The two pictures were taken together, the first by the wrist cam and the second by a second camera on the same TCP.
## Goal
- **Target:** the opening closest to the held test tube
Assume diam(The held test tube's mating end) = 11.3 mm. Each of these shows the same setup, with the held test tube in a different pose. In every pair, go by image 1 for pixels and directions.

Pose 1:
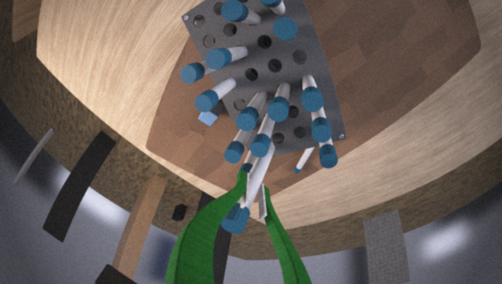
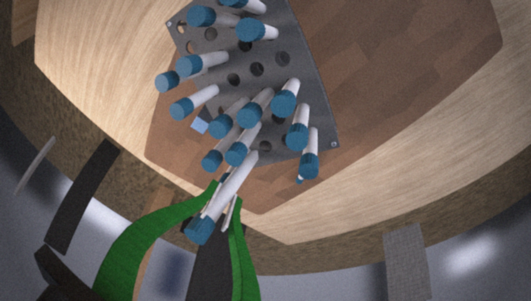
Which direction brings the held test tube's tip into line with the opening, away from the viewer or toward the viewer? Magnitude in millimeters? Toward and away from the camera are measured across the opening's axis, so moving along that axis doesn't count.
1 mm away

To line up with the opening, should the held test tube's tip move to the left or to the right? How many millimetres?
6 mm right

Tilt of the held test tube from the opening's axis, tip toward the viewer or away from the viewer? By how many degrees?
3° away

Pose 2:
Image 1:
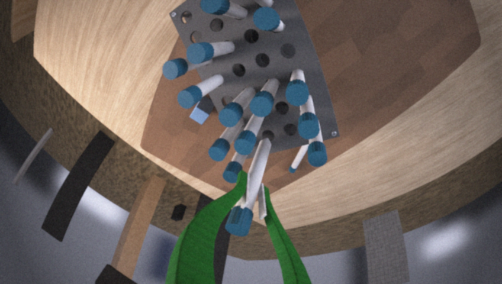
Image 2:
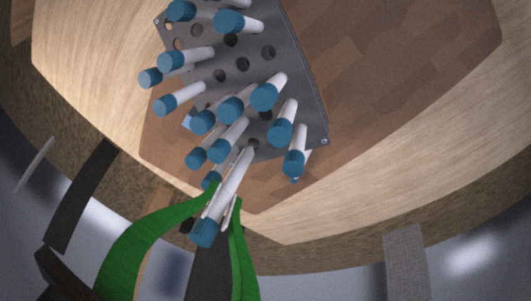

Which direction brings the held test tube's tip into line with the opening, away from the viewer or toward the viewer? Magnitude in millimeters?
0 mm

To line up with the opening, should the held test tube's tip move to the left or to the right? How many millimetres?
0 mm

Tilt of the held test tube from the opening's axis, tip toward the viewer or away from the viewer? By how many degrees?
0°

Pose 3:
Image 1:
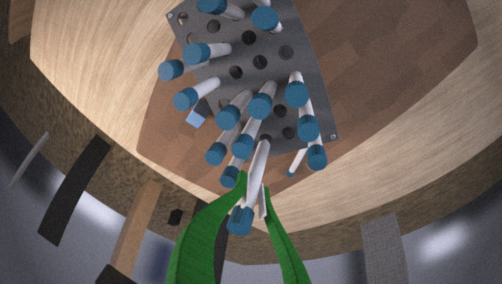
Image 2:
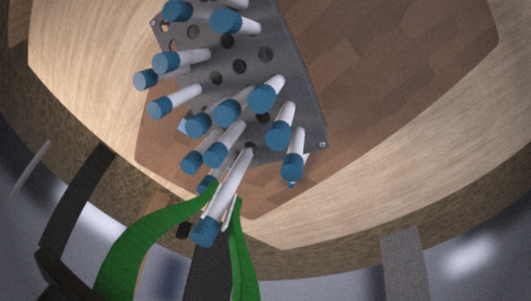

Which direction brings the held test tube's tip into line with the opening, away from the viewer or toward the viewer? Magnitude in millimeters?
0 mm

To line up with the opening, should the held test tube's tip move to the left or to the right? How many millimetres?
0 mm

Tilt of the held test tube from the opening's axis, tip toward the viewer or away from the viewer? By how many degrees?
0°

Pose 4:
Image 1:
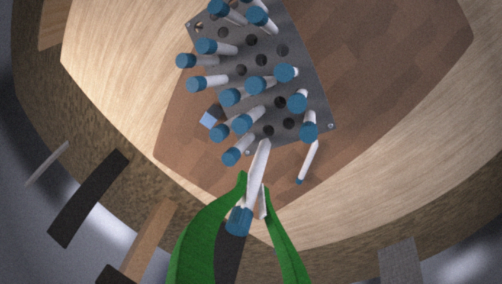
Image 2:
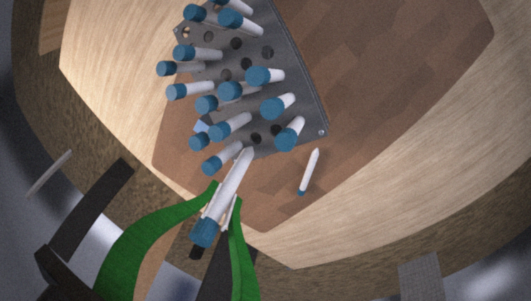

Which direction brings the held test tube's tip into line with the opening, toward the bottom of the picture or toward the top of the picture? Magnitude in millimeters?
2 mm up

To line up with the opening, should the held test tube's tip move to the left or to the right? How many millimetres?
3 mm left

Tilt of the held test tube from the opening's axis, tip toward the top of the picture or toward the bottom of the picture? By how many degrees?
9° up
